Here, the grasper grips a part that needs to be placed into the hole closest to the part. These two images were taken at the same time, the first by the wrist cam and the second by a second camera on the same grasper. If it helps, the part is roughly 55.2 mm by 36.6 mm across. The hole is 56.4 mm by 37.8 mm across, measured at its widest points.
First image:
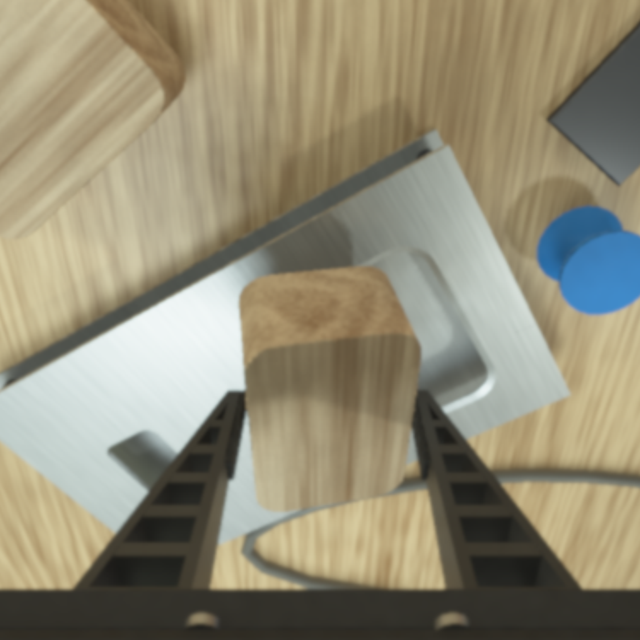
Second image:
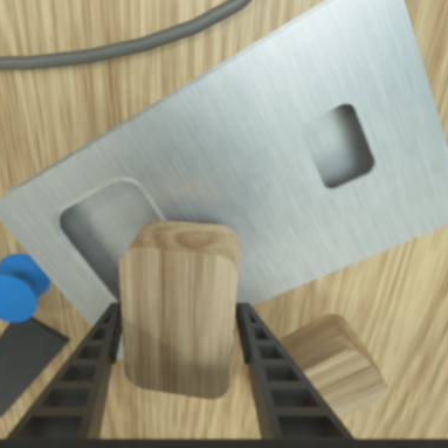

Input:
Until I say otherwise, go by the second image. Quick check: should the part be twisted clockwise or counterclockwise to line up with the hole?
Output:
counterclockwise
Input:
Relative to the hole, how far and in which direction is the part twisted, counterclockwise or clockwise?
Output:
It's twisted 30° clockwise.
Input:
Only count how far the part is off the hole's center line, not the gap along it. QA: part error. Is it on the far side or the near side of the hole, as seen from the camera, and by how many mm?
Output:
Far side, 3.7 mm
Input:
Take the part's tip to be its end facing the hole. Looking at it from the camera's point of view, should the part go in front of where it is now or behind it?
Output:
front
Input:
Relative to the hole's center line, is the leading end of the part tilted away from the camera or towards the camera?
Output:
away
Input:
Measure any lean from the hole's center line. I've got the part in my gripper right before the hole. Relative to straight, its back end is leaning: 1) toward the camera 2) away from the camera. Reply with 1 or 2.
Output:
1
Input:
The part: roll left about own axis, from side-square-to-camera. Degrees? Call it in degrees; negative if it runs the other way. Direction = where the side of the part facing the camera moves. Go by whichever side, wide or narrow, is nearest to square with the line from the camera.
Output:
14
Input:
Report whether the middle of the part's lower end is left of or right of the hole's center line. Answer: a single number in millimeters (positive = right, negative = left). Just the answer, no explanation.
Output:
25.1
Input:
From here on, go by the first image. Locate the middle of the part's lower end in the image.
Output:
(316, 357)
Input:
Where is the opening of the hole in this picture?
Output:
(399, 348)
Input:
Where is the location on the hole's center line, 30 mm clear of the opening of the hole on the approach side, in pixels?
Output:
(419, 427)
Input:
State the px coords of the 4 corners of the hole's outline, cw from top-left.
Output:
(291, 307), (416, 243), (497, 385), (386, 434)
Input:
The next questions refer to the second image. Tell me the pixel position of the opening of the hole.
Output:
(129, 252)
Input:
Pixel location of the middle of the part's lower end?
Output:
(187, 289)
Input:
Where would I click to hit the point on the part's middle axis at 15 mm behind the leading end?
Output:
(180, 312)
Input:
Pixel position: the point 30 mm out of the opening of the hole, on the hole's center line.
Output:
(114, 301)
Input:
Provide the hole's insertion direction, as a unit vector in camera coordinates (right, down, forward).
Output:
[0.04, -0.42, 0.91]
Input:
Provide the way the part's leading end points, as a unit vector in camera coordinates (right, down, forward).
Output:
[0.18, -0.33, 0.93]
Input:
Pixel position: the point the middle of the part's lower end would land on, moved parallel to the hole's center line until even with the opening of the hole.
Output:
(188, 270)
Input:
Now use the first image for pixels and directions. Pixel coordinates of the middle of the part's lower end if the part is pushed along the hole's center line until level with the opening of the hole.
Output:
(315, 328)
